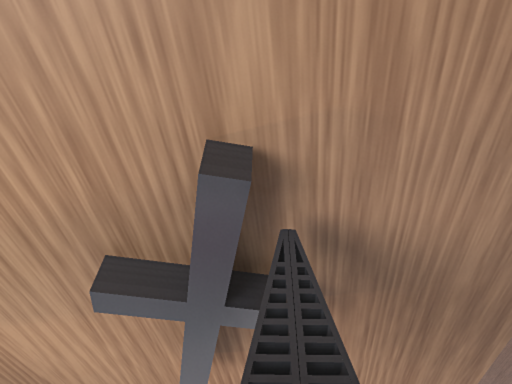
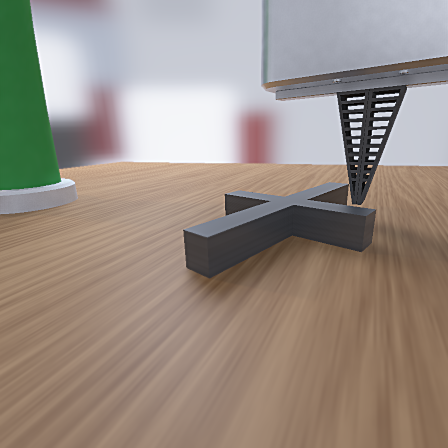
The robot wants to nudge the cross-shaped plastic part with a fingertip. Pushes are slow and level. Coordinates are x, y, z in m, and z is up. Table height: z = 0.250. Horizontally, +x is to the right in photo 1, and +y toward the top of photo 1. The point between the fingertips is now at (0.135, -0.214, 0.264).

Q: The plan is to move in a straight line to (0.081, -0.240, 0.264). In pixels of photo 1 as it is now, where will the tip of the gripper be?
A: (162, 281)

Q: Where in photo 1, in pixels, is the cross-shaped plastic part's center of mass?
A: (206, 295)

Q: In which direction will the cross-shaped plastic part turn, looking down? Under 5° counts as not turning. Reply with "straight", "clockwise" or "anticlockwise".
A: anticlockwise

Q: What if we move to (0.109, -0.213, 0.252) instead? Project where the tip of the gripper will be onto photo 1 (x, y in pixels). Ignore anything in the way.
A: (223, 220)

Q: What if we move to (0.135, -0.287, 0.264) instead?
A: (279, 336)
